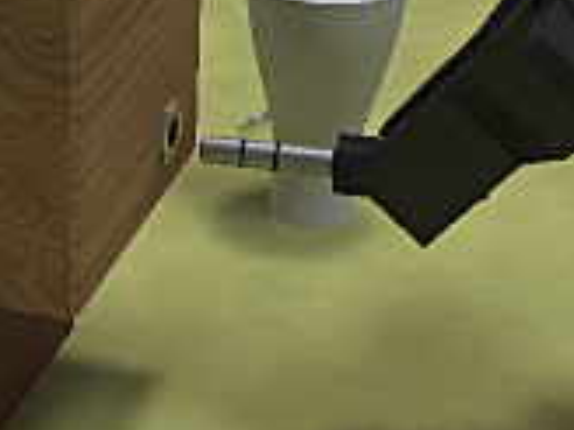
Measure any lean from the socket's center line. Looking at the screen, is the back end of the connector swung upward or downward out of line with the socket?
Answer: upward

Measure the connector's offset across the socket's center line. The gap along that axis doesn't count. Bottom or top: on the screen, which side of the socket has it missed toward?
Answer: bottom

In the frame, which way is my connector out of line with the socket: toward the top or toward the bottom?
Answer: bottom

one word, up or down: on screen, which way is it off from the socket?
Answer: down
